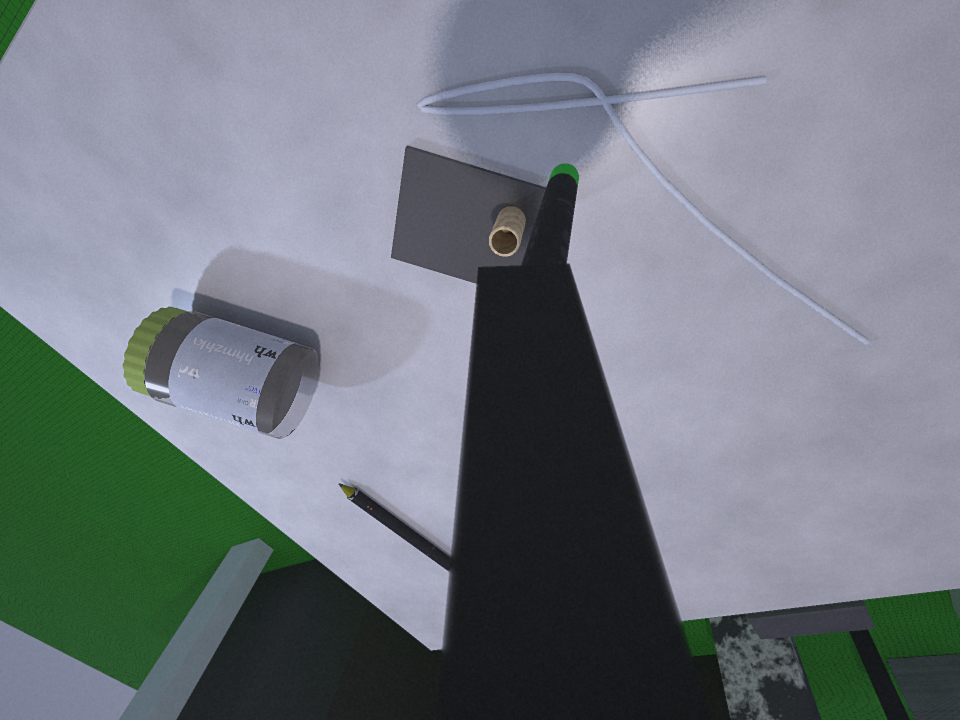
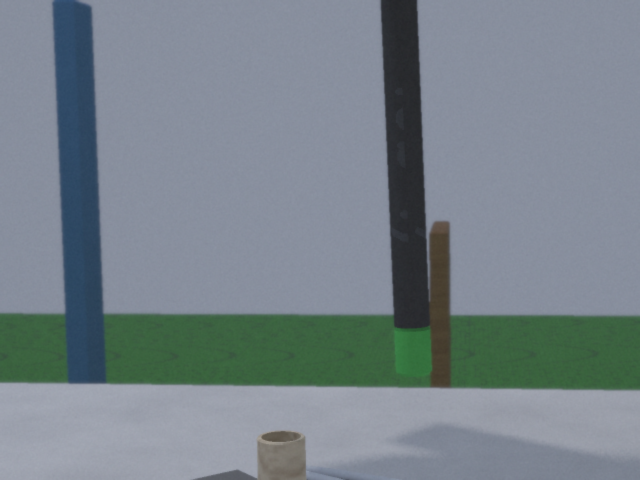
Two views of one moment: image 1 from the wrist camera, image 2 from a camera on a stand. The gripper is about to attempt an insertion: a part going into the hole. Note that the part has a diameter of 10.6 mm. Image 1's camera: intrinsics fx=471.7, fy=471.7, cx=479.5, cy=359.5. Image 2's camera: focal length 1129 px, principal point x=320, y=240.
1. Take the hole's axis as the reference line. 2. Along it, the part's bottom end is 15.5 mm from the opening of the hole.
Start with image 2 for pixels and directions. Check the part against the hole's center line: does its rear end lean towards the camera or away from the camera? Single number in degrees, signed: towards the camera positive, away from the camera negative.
-1
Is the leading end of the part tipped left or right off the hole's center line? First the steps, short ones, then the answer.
Leading end at x=414, y=374
50 mm back along its center line: x=407, y=204
If it were straight, that would be at x=412, y=204
The difference has a component of 5.0 px left
At about 3.45 px/mm, that's 5.0 / 3.45 = 1.4 mm
Its rear end leans asin(1.4 / 50) = 2° that way, so its leading end points right
So: right
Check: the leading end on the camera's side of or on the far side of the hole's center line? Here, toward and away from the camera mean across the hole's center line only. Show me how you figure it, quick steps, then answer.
Image 2: leading end at x=414, y=374, hole at x=281, y=436
Image 1: leading end at x=564, y=177, hole at x=504, y=242
Let g be the gap along the axis, d the offset away from image 2's camera, and s the offset to the right in image 2
s ≈ 39.0 mm
In image 2 it looks 17.0 mm out along the axis: 0.96 g + 0.27 d - 0.02 s = 17.0
In image 1 it looks 13.5 mm across the axis (right is positive): -0.83 d + 0.56 s = 13.5
Solving: g = 15.7 mm, d = 10.0 mm
So: far side
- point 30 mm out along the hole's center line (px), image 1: x=494, y=271
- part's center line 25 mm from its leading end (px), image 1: x=559, y=198
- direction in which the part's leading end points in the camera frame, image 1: [0.21, -0.58, 0.79]
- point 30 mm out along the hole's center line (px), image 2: x=278, y=333
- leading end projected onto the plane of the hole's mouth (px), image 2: x=414, y=425
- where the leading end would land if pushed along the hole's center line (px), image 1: x=565, y=166
